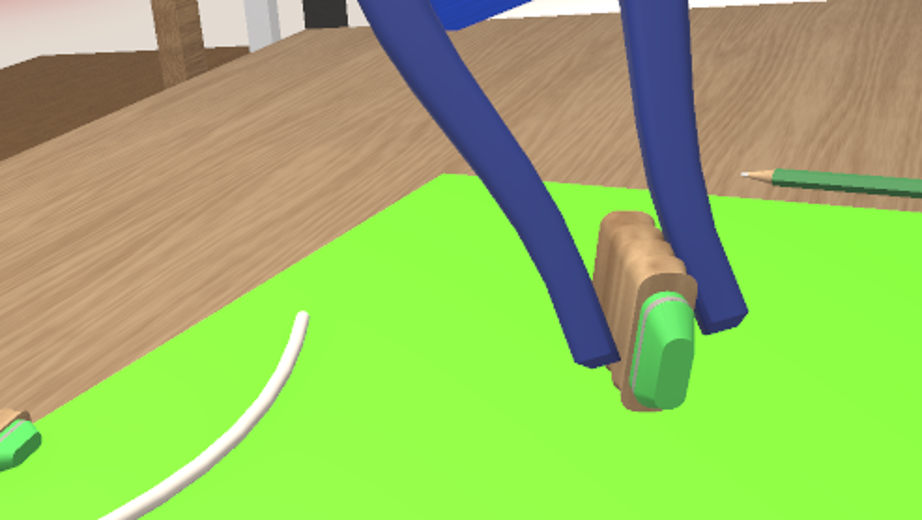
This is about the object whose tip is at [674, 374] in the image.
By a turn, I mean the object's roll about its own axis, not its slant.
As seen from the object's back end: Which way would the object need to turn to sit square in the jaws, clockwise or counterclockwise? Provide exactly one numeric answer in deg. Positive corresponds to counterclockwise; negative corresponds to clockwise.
-21

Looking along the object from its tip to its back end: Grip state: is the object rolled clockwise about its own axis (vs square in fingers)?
yes
